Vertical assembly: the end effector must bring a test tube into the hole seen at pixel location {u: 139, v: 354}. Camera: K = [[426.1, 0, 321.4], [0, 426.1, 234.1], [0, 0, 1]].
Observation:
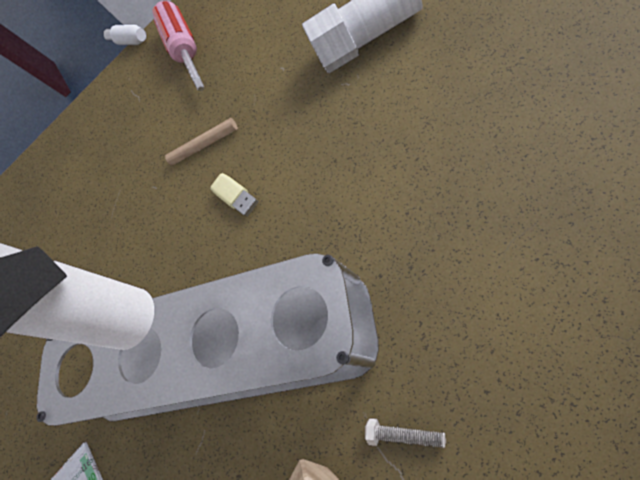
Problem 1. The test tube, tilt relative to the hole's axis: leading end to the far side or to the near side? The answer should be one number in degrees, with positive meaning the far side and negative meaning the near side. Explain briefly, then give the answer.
If it were straight, the test tube would be seen about 47° from end-on
It's seen about 47° from end-on
Its back end leans 47 - 47 = 0°
Answer: 0
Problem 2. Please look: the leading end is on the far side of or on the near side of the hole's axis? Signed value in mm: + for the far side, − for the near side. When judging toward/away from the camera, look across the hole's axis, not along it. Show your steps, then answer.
Leading end at [131, 318], hole at [139, 354]
Gap along the axis ≈ 29.2 mm
Pushed straight in, it lands at [177, 327]
Its miss has a component of 31.2 px to the near side
Scale that way ≈ 1.55 px/mm
Offset = 31.2 / 1.55 = 20.1 mm
Answer: -20.1
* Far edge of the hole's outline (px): [119, 351]
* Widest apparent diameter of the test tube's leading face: 57 px
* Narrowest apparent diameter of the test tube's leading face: 39 px
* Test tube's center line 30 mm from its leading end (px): [69, 304]
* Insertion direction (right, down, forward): [0.38, 0.32, 0.87]
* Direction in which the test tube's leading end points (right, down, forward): [0.38, 0.35, 0.85]
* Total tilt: 2°
